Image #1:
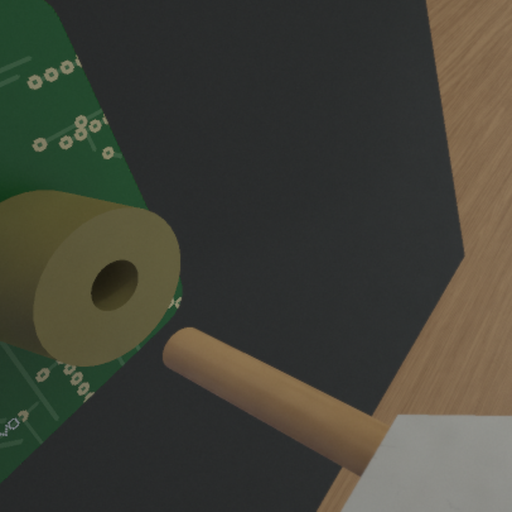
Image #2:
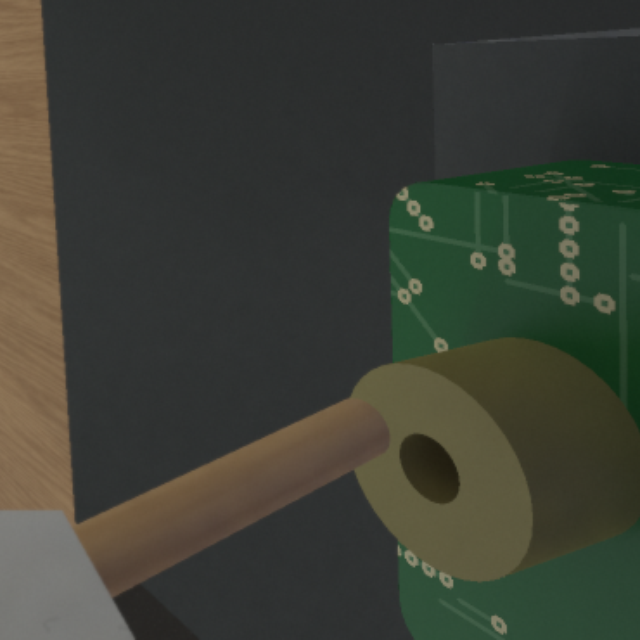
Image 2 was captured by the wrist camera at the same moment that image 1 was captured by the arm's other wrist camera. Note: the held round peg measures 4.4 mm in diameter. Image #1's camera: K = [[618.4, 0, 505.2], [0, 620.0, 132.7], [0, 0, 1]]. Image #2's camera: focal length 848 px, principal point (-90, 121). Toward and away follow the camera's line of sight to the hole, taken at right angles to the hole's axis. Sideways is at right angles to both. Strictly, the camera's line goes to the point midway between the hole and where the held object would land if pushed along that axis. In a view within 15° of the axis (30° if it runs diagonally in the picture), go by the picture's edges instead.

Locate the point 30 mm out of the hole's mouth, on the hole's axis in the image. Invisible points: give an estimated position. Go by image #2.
(109, 561)
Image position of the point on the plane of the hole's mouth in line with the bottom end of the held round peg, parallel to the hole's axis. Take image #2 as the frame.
(441, 406)
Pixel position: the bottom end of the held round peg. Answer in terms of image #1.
(182, 348)
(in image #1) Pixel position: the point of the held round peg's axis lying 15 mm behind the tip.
(279, 399)
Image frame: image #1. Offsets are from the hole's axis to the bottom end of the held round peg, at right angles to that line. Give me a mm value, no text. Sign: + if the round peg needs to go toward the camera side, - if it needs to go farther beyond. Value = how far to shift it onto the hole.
4.2
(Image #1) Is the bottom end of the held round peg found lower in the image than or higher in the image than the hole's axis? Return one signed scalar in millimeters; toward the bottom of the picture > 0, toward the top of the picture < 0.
4.0
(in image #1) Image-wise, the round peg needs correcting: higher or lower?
Higher
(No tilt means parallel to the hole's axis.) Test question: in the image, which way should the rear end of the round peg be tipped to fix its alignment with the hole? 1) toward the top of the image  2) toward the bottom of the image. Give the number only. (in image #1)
1
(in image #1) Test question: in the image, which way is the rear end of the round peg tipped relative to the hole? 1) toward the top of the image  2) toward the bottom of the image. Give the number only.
2
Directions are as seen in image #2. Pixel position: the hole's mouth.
(428, 468)
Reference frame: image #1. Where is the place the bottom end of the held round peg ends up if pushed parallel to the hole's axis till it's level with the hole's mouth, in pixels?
(126, 330)
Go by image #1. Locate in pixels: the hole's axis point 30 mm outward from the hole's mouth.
(355, 350)
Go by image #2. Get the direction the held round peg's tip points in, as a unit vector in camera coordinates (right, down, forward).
[0.87, -0.14, 0.47]
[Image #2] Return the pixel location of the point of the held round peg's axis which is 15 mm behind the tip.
(225, 494)
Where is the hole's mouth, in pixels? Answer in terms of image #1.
(115, 285)
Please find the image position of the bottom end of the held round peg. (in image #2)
(362, 427)
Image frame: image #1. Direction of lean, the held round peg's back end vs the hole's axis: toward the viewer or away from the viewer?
toward
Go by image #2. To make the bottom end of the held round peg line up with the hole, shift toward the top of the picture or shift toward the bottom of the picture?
down
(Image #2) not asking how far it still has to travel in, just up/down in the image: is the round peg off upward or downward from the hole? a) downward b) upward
b
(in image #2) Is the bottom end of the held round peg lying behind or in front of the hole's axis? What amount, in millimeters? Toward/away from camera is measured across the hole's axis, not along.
4.2 mm in front
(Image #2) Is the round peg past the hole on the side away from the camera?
No
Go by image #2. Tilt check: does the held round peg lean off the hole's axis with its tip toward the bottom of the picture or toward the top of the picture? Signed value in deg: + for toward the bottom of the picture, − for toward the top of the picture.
-8
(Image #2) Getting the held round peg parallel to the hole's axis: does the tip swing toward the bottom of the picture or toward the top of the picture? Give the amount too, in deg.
8° down
